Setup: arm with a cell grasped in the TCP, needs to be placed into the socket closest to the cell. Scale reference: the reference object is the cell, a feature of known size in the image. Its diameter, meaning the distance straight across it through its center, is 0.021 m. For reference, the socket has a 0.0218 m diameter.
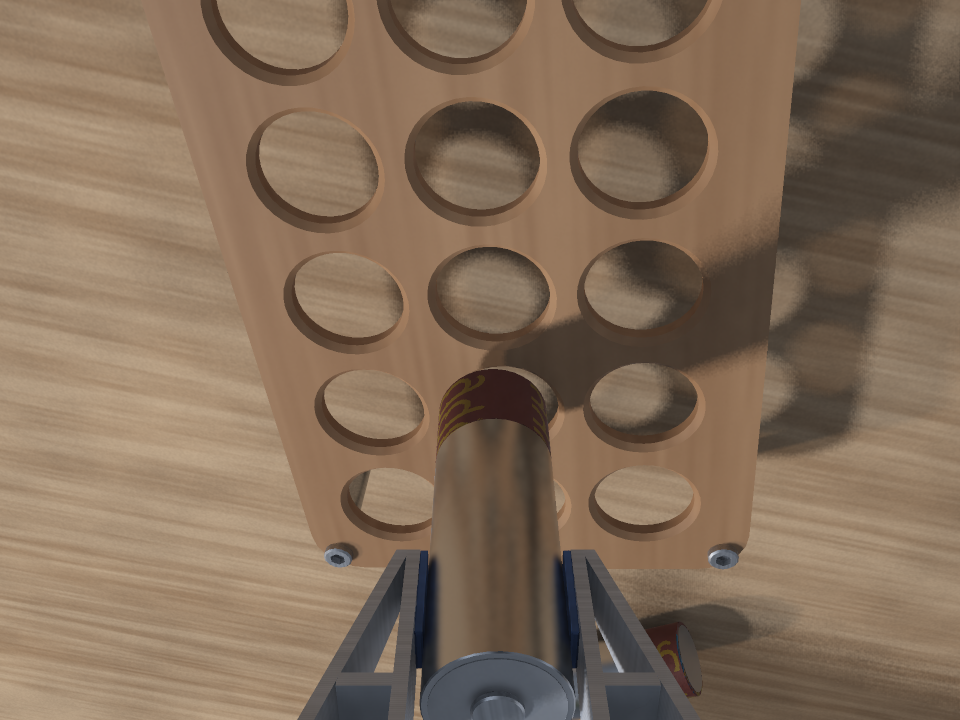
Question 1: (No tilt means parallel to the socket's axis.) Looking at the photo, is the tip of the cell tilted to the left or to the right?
To the left.
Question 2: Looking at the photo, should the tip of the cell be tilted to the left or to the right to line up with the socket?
To the right.
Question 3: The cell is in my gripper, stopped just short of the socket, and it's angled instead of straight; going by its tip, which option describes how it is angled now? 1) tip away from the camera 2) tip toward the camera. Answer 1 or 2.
1
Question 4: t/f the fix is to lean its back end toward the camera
false
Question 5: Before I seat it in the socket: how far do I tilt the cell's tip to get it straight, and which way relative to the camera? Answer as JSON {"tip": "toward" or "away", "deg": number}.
{"tip": "toward", "deg": 8.4}
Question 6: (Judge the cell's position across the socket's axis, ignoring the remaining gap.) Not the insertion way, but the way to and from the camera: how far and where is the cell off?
6 mm too close to the camera
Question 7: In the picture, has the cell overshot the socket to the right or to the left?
It has overshot to the left.
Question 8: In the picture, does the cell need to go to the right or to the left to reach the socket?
It needs to go to the right.
